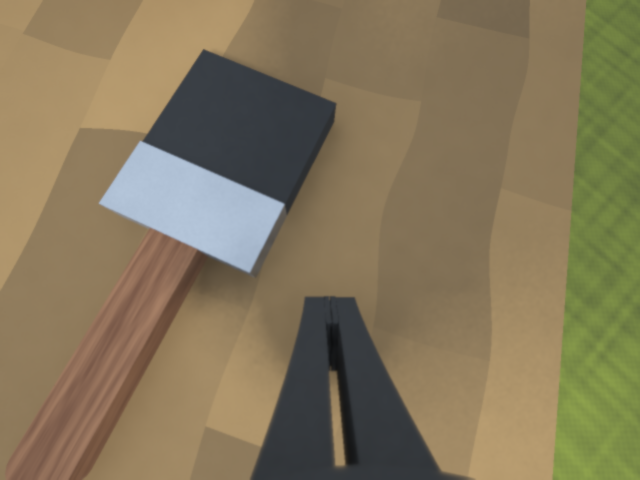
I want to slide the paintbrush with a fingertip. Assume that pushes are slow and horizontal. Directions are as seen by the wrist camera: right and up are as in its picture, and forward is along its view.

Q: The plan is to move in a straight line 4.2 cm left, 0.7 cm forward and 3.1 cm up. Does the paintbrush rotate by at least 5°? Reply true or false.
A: false

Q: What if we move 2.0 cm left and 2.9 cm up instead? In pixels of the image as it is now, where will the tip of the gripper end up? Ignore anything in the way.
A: (267, 229)
